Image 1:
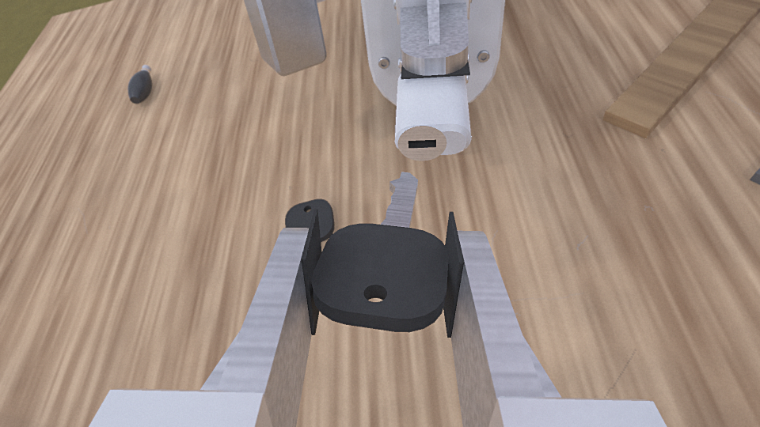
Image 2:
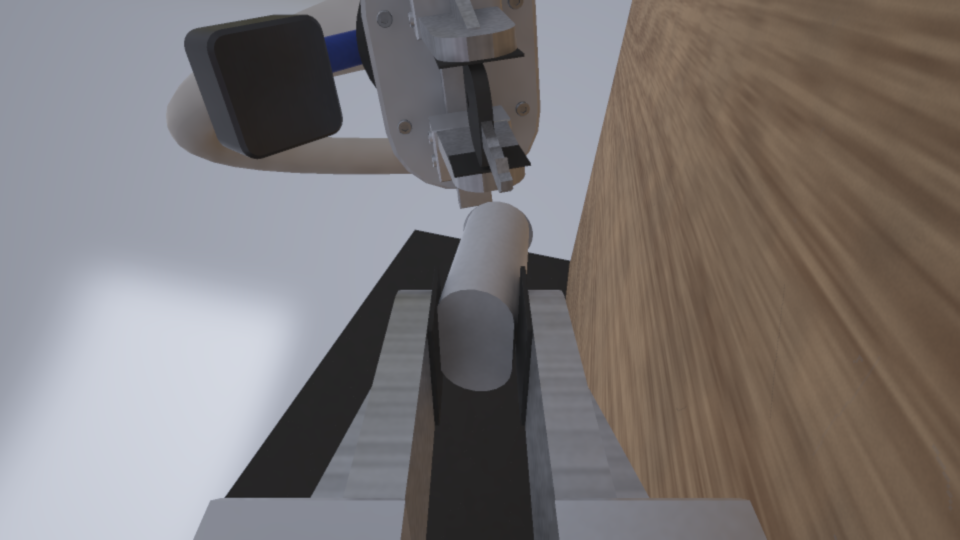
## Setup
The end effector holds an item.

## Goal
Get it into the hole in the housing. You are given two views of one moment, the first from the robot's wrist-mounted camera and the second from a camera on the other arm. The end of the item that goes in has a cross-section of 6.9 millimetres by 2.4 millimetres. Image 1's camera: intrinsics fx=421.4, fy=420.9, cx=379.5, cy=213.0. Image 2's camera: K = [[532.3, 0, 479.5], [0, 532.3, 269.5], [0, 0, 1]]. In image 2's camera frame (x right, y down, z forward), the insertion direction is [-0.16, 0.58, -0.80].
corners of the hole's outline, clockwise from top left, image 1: (408, 140), (436, 139), (436, 147), (408, 148)
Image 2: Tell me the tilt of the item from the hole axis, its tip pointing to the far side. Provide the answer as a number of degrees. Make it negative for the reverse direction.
1
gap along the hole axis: 11 mm
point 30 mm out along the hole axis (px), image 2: (515, 164)
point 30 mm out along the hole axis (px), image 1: (422, 239)
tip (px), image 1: (405, 176)
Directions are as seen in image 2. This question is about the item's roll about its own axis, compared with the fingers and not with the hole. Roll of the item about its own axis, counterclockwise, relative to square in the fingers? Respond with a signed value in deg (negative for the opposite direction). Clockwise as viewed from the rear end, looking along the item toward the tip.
0
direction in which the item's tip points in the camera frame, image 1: [0.17, -0.58, 0.80]
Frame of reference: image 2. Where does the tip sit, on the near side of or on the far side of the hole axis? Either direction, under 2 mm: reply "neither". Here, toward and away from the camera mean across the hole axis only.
near side
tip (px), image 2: (507, 185)
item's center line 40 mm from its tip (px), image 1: (377, 292)
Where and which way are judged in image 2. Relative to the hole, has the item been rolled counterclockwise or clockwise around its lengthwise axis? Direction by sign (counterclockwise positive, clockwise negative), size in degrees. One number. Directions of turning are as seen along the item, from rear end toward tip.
-5
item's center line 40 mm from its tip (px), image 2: (475, 101)
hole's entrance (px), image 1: (422, 143)
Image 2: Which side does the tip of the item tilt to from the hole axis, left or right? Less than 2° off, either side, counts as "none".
right
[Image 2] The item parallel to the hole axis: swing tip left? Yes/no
yes
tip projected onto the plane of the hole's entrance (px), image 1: (406, 145)
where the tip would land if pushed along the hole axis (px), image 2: (499, 213)
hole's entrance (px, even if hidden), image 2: (497, 233)
